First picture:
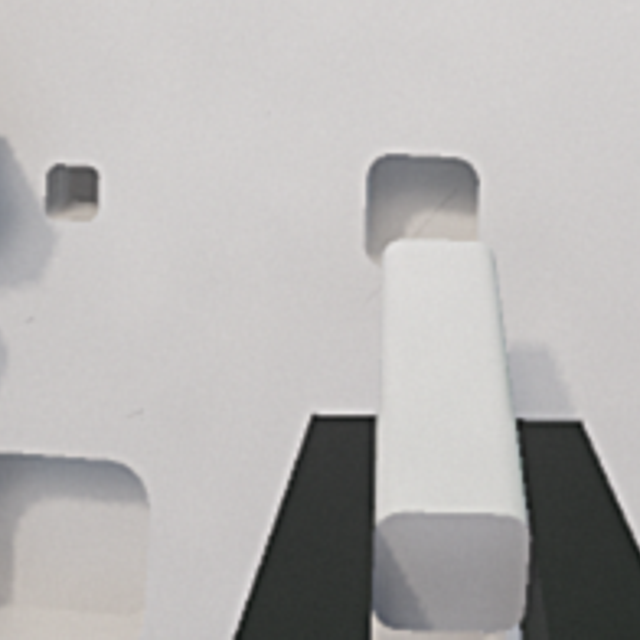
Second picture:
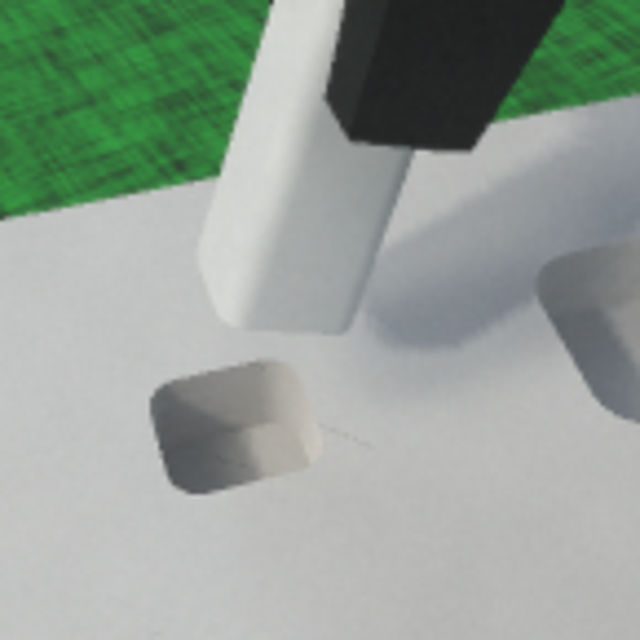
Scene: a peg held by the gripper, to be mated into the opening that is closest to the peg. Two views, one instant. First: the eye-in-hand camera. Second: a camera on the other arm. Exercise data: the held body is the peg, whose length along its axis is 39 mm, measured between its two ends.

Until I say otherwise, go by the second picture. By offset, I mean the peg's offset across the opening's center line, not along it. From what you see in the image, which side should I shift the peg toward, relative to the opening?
The left

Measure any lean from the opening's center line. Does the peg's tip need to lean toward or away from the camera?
It needs to lean away from the camera.

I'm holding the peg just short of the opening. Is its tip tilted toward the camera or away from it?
Toward the camera.

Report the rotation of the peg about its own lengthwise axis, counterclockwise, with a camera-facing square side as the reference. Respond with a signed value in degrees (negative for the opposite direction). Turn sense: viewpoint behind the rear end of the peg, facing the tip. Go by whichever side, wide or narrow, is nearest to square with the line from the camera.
25.9

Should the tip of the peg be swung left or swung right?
It should be swung right.

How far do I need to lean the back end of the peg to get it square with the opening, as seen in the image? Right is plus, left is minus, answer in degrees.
-18.5°

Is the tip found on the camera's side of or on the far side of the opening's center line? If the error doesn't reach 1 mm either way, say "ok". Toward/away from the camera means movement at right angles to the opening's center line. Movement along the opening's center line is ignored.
Far side

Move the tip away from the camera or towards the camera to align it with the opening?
Towards

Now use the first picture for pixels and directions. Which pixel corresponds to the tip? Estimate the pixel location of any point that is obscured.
(438,288)

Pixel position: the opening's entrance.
(421,212)

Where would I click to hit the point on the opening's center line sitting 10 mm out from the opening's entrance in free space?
(417,233)

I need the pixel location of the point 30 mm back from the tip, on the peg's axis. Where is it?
(446,486)

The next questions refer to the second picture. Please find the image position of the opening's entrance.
(235,424)

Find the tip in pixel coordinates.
(273,289)

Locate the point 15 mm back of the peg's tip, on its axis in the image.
(315,163)

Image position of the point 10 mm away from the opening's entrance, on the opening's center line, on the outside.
(229,355)

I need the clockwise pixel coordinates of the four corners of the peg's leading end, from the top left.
(190,243), (318,252), (358,336), (223,329)

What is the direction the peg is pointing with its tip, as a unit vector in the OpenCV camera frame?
[-0.31, 0.86, 0.41]

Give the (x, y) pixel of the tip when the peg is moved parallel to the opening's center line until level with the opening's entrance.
(278,391)

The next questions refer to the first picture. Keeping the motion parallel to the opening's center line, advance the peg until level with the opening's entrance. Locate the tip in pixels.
(441,253)

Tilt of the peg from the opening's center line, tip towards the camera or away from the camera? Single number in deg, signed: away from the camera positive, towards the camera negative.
-19.2
